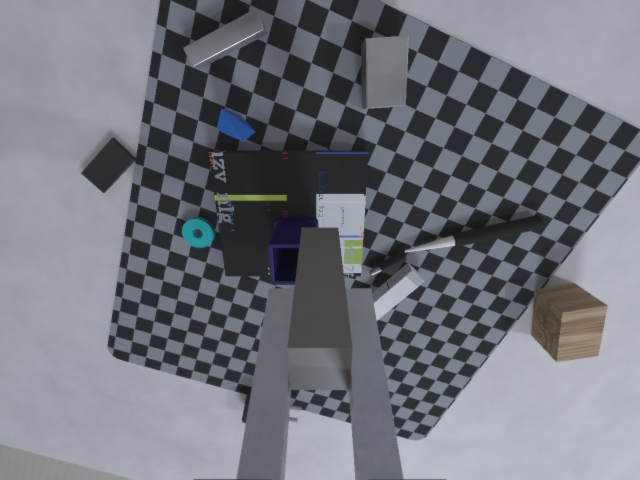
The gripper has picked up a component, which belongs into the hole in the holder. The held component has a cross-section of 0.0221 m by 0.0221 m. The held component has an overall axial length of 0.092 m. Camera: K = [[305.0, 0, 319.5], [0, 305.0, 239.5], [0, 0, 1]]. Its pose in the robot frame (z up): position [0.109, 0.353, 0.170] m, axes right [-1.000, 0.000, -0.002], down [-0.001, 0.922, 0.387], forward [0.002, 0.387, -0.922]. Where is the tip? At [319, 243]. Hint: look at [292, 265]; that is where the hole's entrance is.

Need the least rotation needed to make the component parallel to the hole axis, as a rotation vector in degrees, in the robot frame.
[6, 0, 0]

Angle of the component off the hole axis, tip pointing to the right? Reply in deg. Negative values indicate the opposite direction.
-1

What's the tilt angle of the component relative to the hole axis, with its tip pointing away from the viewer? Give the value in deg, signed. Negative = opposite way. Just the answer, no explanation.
-6

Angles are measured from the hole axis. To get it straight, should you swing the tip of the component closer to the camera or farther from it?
farther

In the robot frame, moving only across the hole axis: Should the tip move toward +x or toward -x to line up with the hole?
+x

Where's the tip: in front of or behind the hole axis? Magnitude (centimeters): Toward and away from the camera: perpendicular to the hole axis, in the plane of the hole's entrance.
2.23 cm in front

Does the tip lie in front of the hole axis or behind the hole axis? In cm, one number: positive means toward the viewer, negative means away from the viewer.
2.23

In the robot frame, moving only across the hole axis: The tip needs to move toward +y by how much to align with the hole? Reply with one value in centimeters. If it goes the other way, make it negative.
2.03
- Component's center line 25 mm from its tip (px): [319, 265]
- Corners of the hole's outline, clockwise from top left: [272, 248], [310, 248], [310, 281], [274, 281]
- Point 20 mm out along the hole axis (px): [289, 280]
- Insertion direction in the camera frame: [0.00, -0.39, 0.92]
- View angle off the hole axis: 28°
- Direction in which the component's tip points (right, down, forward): [0.00, -0.48, 0.88]
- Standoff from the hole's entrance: 0.93 cm
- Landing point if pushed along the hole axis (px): [320, 237]
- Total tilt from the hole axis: 6°
